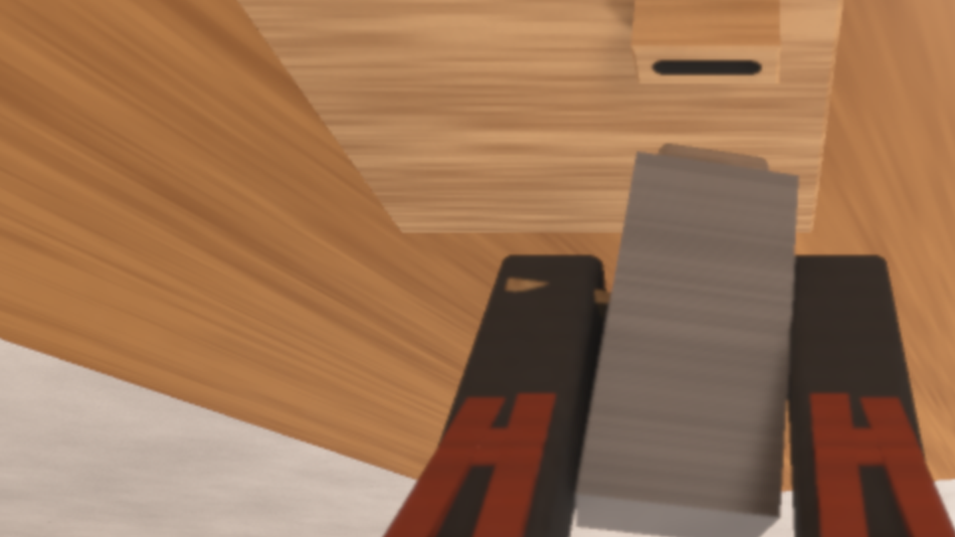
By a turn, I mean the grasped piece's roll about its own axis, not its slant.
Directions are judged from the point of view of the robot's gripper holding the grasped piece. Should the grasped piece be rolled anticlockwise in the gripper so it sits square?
Yes

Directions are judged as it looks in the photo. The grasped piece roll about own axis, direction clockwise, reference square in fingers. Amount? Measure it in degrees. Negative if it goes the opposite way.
9

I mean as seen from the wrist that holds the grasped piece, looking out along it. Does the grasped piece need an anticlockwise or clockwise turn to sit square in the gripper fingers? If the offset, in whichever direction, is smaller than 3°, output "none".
Anticlockwise
